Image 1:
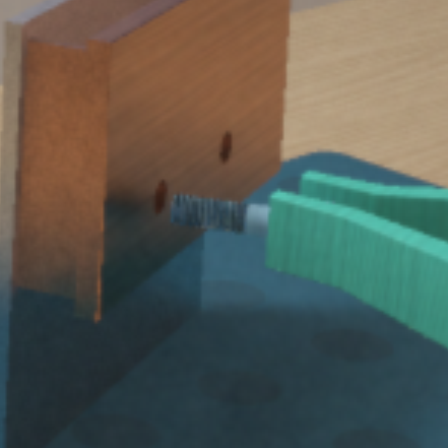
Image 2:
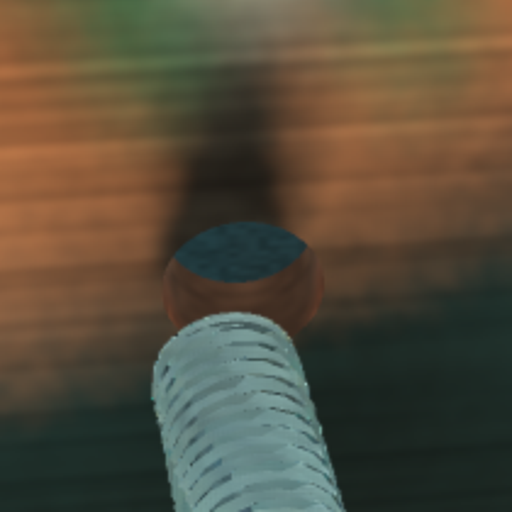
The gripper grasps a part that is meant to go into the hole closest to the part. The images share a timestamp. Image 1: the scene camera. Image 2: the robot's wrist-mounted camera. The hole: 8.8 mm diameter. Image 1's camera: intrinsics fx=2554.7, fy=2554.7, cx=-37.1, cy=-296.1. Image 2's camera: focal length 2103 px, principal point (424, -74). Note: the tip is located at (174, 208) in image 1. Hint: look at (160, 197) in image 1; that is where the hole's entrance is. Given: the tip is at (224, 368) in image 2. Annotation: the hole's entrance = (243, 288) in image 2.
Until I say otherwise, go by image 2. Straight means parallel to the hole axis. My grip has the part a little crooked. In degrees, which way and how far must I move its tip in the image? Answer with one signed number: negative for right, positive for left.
-7°
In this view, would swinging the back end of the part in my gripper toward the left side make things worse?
No
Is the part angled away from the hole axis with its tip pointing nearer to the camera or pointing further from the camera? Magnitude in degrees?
0 degrees
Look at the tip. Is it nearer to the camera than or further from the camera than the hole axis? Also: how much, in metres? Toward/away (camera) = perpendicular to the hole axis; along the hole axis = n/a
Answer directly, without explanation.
0.002 m further
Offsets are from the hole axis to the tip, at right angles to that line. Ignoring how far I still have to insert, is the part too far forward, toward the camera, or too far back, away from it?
It's too far back.
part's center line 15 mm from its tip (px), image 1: (232, 217)
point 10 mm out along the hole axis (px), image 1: (197, 204)
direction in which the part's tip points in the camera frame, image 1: [-0.94, -0.08, 0.32]
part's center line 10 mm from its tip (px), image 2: (257, 499)
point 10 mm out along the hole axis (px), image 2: (251, 412)
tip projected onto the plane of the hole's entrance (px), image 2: (221, 315)
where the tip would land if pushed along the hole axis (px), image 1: (158, 205)
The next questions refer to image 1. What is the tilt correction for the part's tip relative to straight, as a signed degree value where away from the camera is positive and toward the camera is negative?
+7°
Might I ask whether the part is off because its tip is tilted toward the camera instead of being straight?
Yes
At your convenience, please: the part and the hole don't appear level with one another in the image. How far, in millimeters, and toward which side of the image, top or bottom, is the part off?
Toward the bottom, 2 mm
